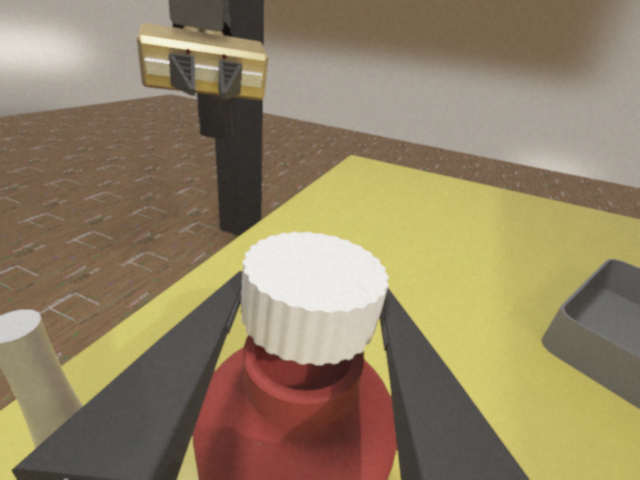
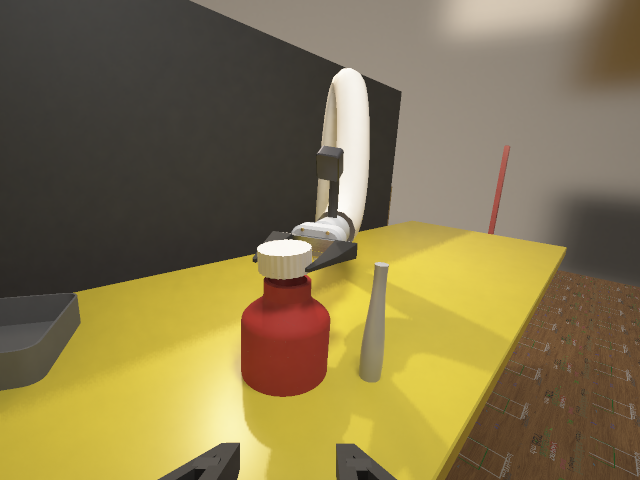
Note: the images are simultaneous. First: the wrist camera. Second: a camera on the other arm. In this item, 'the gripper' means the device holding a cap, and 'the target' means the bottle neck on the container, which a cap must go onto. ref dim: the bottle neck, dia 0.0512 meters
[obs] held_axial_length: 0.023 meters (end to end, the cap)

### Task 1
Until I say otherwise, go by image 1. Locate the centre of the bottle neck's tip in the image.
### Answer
(304, 346)
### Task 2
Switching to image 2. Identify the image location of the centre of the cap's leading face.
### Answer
(285, 268)
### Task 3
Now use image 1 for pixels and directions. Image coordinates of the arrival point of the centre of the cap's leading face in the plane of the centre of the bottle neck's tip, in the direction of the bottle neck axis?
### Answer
(306, 335)
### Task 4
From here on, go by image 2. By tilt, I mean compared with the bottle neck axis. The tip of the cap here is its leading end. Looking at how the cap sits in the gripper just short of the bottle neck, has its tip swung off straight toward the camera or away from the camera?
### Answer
Its tip has swung 2° away from the camera.
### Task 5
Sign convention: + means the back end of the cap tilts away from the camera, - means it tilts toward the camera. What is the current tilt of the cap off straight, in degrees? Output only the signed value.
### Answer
-2
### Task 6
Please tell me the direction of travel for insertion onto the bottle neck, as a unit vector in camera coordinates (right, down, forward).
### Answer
[-0.06, 0.97, 0.24]
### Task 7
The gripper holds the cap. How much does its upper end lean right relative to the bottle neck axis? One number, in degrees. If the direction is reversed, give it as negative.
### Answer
-4
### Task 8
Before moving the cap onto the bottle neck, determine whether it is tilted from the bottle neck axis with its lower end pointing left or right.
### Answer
right
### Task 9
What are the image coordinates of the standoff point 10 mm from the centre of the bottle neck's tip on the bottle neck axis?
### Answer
(288, 270)
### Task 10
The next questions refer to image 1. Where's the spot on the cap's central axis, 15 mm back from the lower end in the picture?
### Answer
(314, 283)
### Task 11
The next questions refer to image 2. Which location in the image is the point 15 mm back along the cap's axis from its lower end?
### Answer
(284, 255)
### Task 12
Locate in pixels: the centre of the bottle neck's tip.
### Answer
(287, 278)
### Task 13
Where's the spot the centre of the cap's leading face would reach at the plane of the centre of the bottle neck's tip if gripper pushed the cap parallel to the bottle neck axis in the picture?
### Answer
(285, 280)
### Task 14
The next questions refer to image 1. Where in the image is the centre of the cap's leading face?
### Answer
(309, 312)
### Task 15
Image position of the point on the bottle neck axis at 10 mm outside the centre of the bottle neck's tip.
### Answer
(306, 329)
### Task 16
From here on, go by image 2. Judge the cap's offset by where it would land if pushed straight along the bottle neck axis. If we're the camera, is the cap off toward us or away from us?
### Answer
toward us
